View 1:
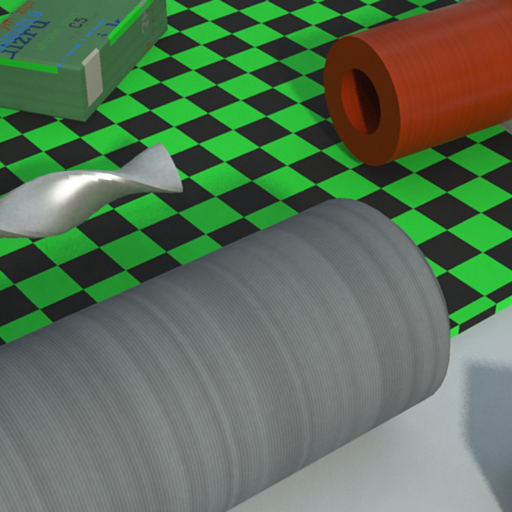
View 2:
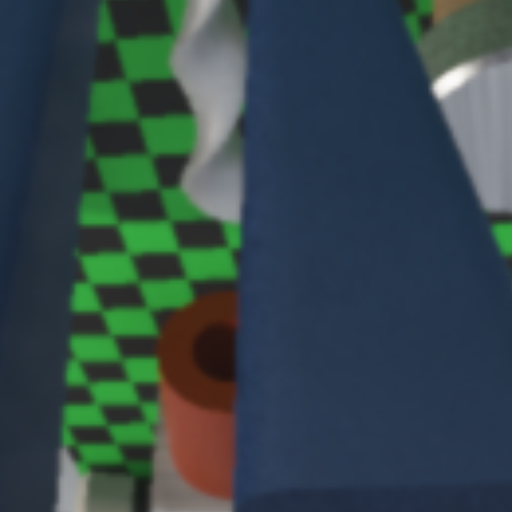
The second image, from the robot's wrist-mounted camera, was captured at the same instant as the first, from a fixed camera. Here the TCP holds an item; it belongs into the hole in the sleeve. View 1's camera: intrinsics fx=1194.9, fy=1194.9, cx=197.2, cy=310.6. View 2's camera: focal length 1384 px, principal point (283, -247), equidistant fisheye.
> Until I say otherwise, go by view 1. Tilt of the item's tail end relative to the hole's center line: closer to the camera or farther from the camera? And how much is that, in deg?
Closer, 0.4 degrees

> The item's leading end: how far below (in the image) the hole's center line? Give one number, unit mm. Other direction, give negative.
0.7

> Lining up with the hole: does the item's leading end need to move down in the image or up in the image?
Up
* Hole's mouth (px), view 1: (360, 101)
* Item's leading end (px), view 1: (169, 167)
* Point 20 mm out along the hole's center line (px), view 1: (265, 132)
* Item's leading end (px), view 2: (218, 204)
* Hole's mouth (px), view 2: (229, 350)
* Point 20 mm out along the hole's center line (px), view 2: (225, 282)
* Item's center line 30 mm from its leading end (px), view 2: (208, 60)
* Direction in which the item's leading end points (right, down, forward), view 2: [0.01, 0.83, 0.56]
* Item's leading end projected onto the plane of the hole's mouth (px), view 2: (226, 348)
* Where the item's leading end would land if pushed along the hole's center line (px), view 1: (362, 105)
